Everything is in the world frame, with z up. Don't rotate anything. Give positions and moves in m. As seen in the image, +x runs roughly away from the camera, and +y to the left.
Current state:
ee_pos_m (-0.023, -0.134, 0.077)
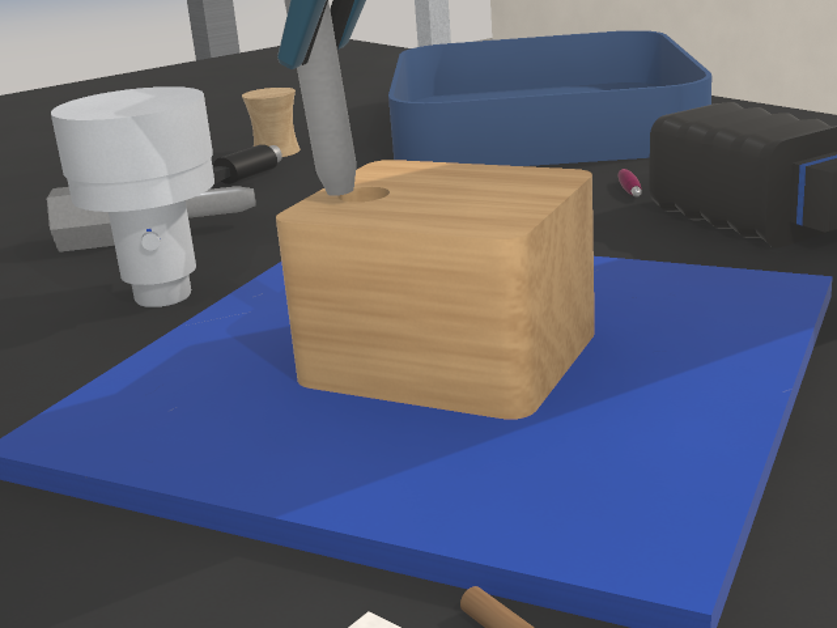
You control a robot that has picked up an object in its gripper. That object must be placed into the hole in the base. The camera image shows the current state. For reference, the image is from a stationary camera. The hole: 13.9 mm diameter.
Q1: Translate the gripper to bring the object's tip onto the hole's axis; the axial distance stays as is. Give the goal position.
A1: (-0.017, -0.140, 0.077)
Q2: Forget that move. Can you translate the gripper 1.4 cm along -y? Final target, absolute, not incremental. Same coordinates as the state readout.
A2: (-0.023, -0.148, 0.077)
